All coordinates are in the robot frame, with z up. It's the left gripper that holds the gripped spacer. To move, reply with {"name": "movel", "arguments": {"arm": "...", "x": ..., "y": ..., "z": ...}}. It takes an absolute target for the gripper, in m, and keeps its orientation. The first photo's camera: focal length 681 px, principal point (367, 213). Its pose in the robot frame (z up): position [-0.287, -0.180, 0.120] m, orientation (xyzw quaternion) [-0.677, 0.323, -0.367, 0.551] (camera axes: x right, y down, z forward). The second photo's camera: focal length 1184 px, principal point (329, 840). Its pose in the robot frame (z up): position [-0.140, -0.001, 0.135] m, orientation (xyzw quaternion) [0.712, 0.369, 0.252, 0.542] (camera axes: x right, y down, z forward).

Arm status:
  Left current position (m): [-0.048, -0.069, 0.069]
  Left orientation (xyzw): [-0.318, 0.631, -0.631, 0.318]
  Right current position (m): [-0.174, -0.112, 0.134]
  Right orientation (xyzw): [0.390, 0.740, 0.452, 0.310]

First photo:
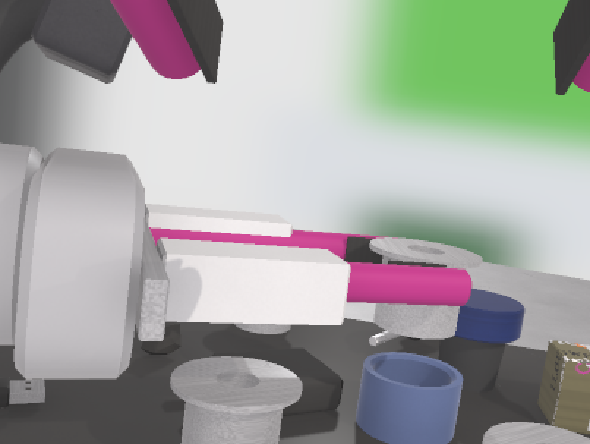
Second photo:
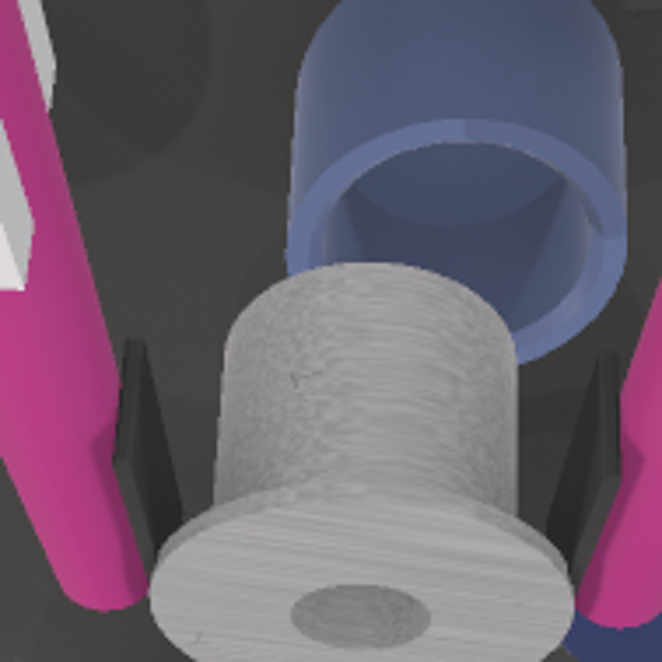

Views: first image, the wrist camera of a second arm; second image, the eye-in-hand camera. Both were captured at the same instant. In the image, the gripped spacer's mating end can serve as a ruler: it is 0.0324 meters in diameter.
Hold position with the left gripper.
{"name": "movel", "arguments": {"arm": "left", "x": -0.048, "y": -0.069, "z": 0.069}}
